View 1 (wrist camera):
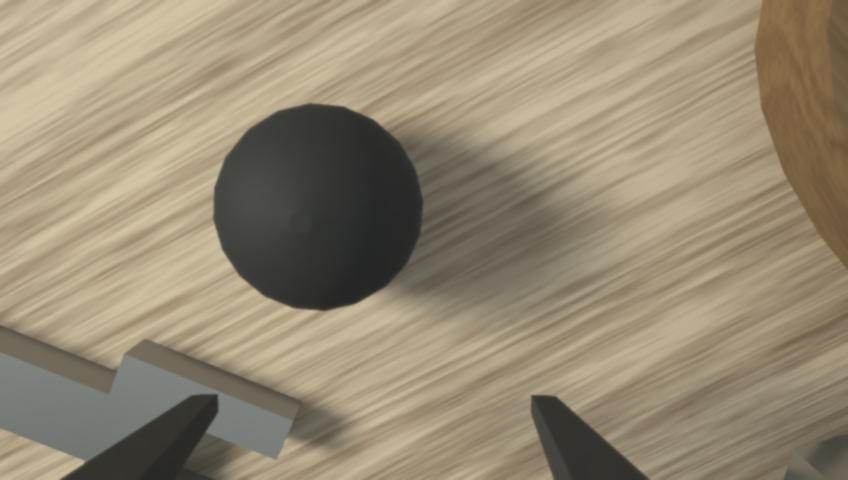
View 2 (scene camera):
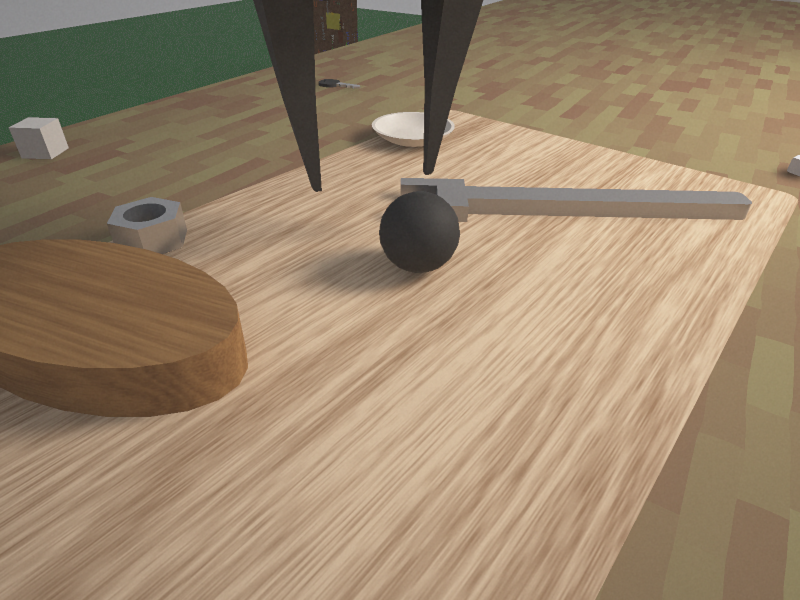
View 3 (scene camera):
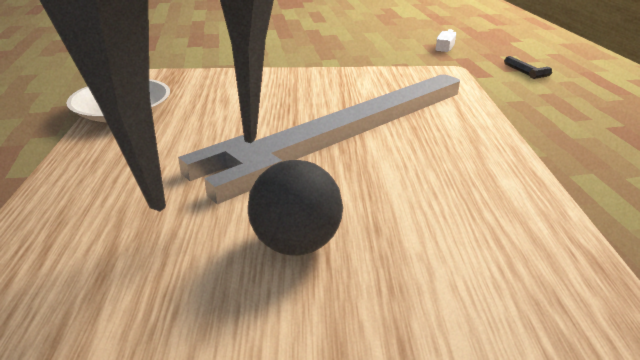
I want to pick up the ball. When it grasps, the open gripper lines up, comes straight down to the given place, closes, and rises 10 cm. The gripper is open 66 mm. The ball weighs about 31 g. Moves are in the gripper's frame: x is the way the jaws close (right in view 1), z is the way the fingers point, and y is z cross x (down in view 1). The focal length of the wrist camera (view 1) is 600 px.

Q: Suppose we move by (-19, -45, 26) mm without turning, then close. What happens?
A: It's held firmly, and lifts cleanly.
